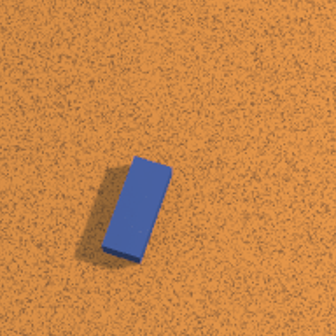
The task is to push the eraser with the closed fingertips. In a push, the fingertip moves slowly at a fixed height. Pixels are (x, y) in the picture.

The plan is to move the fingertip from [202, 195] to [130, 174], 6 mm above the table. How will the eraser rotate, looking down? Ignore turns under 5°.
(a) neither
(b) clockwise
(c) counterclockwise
c
